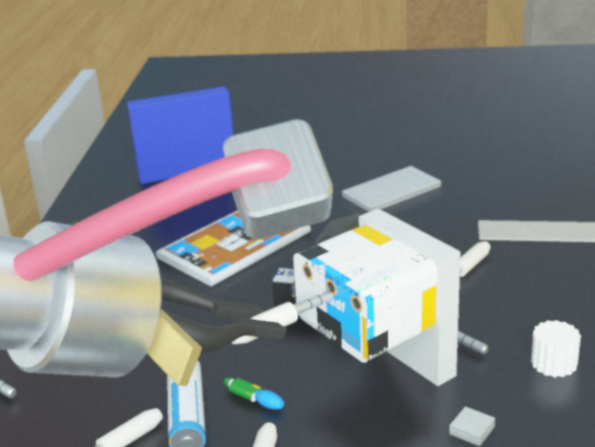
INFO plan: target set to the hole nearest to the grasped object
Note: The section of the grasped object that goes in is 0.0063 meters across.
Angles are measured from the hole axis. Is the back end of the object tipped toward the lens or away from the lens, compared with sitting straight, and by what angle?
Toward the lens, 4.5°
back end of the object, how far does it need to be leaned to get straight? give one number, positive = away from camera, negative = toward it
+4.5°
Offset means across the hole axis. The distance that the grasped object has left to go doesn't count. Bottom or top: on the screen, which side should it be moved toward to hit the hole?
top
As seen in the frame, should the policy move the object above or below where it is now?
Above
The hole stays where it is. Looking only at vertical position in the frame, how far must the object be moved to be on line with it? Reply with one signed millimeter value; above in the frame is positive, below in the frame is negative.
+3.9 mm
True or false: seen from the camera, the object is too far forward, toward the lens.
False
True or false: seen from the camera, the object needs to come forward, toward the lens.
True
